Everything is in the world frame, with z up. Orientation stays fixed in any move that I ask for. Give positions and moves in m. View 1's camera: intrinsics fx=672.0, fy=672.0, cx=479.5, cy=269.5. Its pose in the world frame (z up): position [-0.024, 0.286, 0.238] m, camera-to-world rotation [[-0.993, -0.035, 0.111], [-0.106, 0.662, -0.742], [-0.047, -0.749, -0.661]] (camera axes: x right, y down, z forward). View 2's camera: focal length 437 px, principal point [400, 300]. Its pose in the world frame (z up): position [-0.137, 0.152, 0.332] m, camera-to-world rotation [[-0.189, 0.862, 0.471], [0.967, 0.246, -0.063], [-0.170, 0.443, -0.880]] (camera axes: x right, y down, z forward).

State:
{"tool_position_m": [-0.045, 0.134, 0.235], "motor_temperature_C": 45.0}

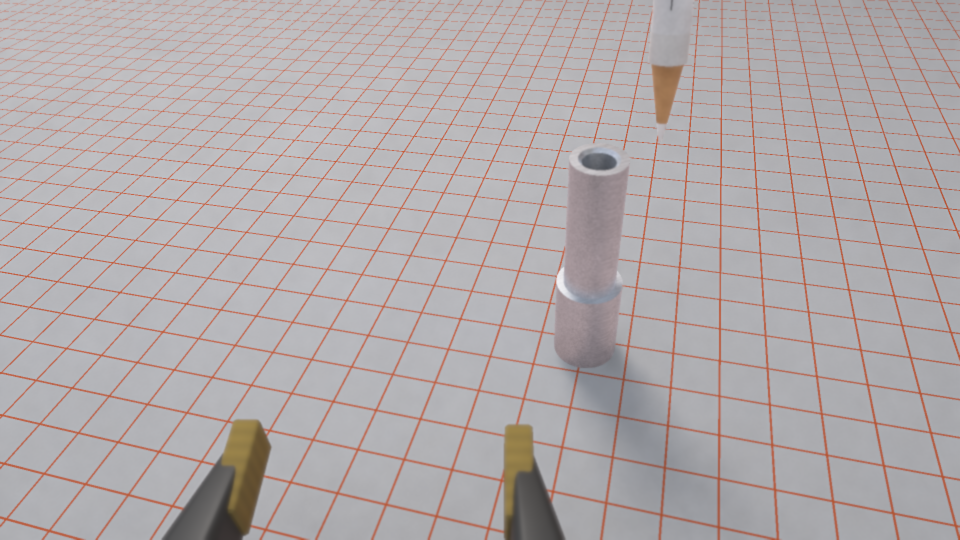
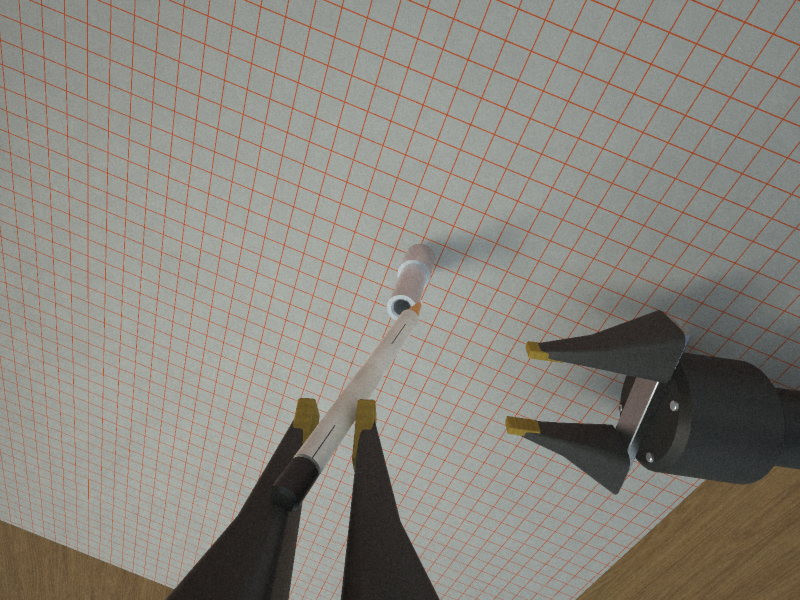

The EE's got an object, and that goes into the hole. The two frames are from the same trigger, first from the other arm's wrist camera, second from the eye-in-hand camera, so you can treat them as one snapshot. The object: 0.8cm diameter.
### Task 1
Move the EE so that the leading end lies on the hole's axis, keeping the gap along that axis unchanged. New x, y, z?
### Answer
[-0.032, 0.125, 0.235]

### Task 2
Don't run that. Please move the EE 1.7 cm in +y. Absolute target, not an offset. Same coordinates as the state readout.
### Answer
[-0.045, 0.151, 0.235]
